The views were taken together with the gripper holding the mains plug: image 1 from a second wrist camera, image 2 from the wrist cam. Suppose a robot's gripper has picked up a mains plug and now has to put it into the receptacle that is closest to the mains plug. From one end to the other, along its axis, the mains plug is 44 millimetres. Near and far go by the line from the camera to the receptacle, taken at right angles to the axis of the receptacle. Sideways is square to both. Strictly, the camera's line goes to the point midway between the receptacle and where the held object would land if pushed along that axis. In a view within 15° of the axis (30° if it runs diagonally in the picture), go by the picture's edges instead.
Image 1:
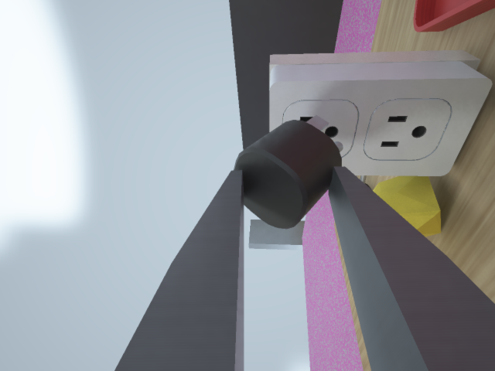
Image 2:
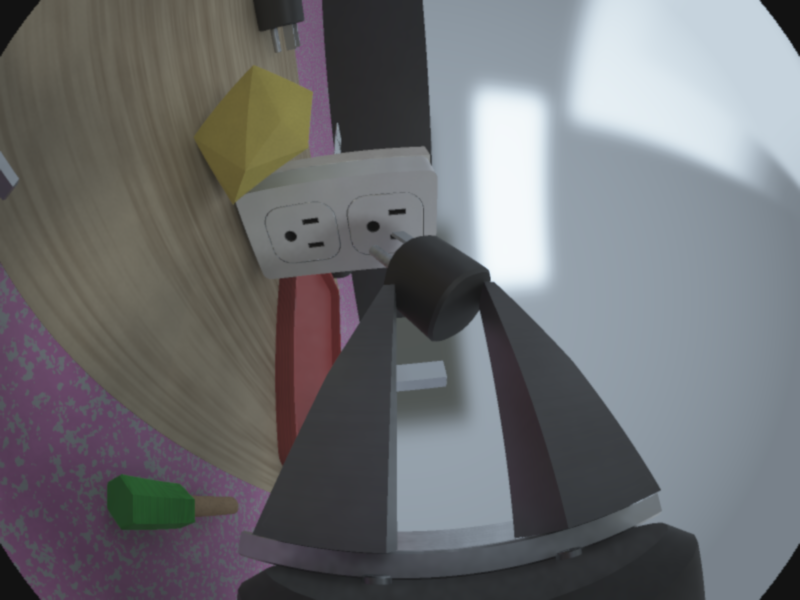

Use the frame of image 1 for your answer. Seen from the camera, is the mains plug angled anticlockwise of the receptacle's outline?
No

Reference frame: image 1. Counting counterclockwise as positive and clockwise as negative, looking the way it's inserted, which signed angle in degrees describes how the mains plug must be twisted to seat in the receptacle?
18°

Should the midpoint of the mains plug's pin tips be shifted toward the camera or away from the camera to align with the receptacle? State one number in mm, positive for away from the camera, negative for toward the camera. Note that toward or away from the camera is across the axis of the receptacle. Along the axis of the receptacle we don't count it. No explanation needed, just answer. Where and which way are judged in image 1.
+3.1

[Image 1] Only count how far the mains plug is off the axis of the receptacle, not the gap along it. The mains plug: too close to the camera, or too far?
Too close

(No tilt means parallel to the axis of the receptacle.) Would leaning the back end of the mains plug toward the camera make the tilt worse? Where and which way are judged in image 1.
Yes

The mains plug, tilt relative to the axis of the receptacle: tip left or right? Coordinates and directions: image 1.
right
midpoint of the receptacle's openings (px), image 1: x=318, y=132
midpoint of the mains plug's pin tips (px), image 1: x=326, y=138
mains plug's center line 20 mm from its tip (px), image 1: x=302, y=159
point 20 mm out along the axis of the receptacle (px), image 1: x=324, y=156
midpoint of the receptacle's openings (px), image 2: x=386, y=225
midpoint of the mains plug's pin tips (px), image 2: x=384, y=247
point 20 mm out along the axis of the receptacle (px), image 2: x=388, y=250
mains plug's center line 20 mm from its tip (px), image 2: x=416, y=271
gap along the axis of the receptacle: 12.1 mm
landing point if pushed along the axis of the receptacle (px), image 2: x=383, y=232
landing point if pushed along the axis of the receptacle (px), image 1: x=322, y=124

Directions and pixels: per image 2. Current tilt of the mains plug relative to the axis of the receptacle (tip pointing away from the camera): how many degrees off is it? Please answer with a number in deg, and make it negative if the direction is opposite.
-1
